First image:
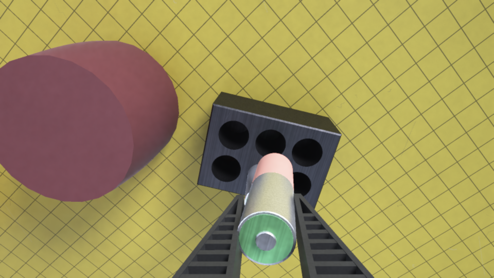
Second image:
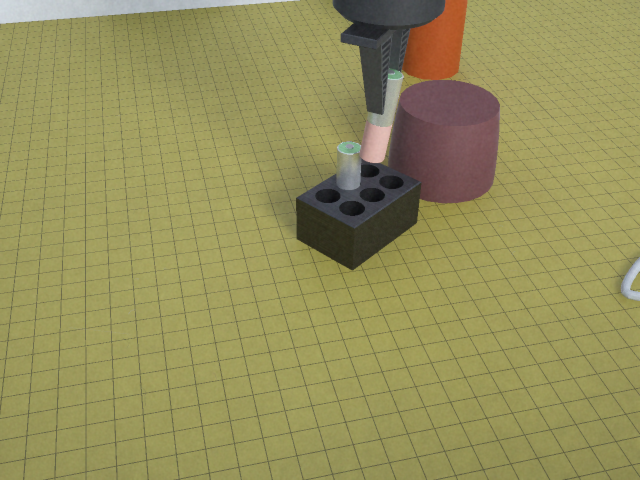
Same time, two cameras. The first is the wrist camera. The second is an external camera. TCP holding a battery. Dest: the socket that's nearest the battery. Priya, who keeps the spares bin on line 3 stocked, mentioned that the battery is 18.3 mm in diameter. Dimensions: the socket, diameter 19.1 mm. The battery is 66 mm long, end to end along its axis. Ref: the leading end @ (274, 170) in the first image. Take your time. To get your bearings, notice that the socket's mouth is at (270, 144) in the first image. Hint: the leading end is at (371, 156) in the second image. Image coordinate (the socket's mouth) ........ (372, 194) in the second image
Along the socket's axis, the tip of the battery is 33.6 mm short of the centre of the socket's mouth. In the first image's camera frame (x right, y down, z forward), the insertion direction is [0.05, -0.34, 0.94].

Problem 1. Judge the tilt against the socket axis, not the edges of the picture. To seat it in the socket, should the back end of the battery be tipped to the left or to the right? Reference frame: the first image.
right
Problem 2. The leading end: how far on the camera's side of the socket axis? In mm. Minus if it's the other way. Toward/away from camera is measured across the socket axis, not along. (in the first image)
-2
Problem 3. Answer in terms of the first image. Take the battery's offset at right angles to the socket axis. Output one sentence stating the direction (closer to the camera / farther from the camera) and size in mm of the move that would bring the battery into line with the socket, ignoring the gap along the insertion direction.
Move it 2 mm closer to the camera.
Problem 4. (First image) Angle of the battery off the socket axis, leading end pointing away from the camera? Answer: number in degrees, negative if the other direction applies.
+7
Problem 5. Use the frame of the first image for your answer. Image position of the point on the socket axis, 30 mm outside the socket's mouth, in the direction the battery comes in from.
(271, 164)
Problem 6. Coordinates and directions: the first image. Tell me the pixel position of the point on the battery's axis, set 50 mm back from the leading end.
(268, 216)
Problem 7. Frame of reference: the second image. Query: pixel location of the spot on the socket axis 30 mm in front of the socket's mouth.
(374, 160)
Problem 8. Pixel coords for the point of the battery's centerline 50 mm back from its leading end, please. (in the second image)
(385, 93)
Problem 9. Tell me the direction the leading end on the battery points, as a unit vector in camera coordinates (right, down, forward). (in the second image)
[-0.15, 0.79, 0.59]
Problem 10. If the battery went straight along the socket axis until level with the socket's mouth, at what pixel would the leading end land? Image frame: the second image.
(369, 195)
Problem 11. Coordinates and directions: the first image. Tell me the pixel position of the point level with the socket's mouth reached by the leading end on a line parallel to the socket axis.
(272, 146)
